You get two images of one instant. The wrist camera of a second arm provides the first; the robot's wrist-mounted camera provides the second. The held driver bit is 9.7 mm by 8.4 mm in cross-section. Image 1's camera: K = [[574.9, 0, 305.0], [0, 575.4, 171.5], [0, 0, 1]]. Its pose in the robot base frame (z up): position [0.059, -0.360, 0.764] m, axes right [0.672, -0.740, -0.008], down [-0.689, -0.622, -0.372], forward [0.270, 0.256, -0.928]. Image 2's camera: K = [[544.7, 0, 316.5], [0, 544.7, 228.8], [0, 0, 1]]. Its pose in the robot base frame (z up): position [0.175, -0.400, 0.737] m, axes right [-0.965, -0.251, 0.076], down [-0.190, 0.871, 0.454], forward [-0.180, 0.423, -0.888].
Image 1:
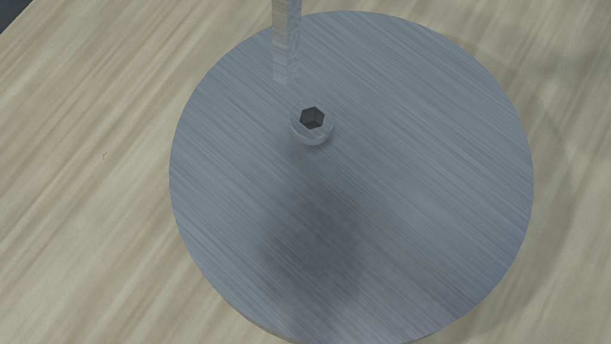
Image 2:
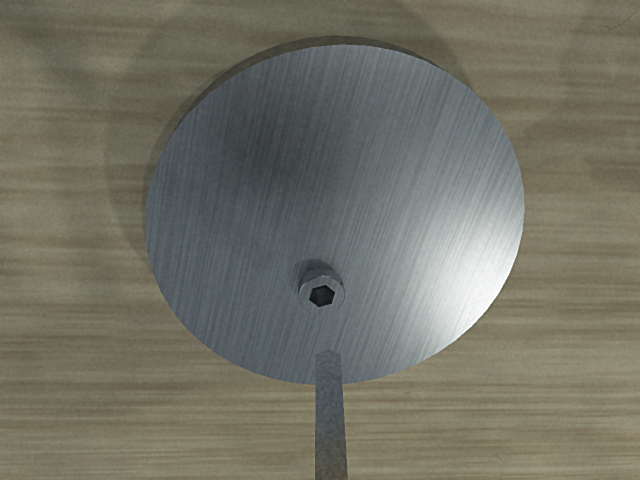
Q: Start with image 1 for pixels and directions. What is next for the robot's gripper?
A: Swing the held driver bit's tail end 2.8° left and 3.4° closer to the camera, pivoting on its tip. Twist it 14.5° clockwise, as seen from its tail end. Shift the held driver bit 9 mm right and 5 mm closer to the camera. Then guide it straight in.
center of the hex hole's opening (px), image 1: (312, 117)
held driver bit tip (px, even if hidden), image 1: (285, 75)
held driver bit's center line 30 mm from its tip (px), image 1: (286, 16)
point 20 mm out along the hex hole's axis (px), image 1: (312, 91)
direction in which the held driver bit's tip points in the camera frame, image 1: [-0.04, 0.43, 0.90]
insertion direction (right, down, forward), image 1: [0.01, 0.37, 0.93]
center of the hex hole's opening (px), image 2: (322, 296)
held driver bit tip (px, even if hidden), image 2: (327, 359)
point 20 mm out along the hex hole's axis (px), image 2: (327, 329)
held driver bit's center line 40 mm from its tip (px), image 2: (330, 455)
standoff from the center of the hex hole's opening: 23 mm
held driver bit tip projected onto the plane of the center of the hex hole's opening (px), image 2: (322, 318)
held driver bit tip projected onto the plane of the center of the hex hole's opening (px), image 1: (287, 107)
